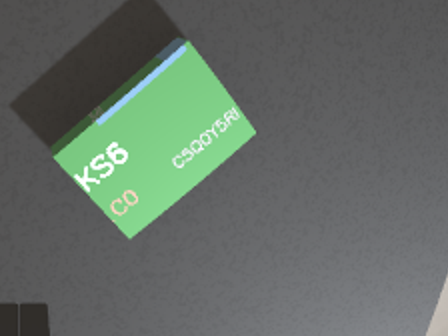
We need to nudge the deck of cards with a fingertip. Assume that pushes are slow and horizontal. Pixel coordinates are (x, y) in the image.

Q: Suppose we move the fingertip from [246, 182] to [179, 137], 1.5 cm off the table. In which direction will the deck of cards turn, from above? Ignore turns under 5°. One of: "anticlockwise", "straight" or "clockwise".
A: anticlockwise

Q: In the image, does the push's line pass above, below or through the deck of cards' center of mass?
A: Above it

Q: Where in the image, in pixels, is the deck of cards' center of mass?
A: [155, 139]
